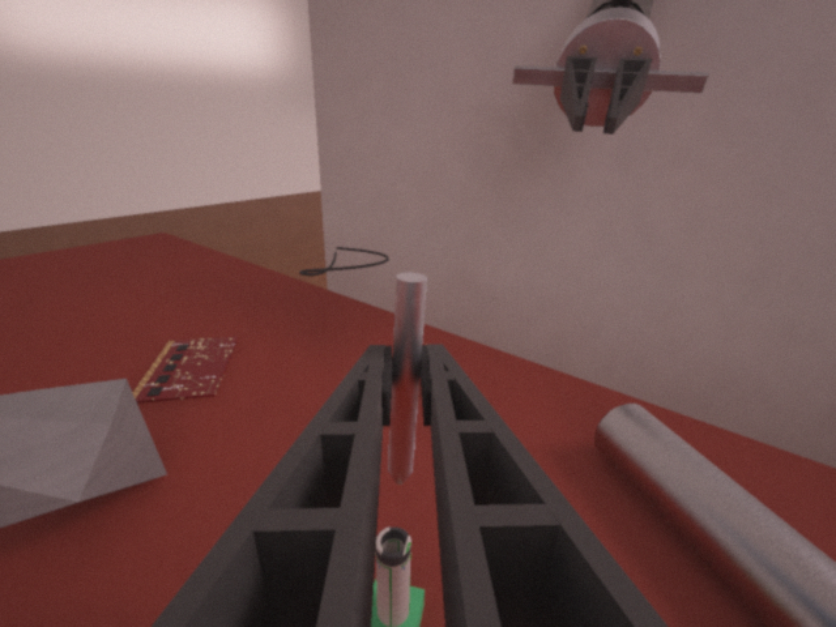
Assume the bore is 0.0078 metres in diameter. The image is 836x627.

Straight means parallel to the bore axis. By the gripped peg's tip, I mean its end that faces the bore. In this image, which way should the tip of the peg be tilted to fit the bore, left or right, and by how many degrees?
Right, 2 degrees
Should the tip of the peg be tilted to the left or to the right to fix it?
The tip should be tilted to the right.
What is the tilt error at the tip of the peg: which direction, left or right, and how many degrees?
Left, 2°
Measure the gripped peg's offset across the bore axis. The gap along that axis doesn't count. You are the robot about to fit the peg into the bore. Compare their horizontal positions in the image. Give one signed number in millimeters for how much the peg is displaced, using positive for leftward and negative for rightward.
-2 mm
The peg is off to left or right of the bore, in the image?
Right
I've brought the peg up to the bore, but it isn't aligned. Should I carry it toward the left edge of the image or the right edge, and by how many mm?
The left edge, 2 mm
